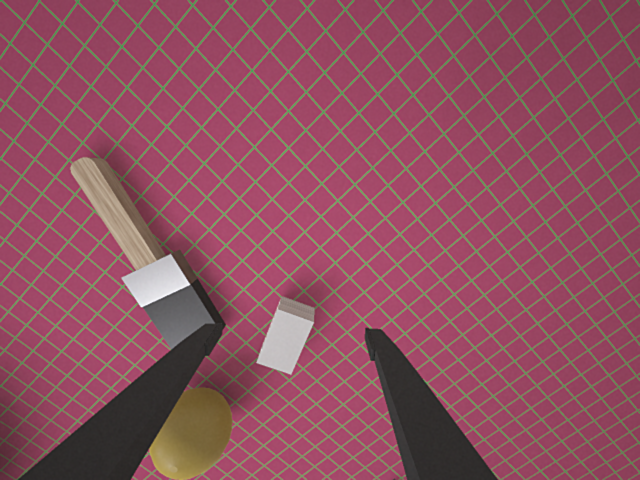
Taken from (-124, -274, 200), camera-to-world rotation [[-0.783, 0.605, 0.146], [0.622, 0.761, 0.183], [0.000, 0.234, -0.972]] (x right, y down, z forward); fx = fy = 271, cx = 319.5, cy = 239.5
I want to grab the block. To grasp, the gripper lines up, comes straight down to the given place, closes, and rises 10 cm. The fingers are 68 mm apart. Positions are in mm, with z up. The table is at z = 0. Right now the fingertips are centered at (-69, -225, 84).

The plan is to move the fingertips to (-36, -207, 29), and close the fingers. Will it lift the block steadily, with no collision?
No.

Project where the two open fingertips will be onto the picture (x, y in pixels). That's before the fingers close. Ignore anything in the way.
(232, 329) and (329, 332)
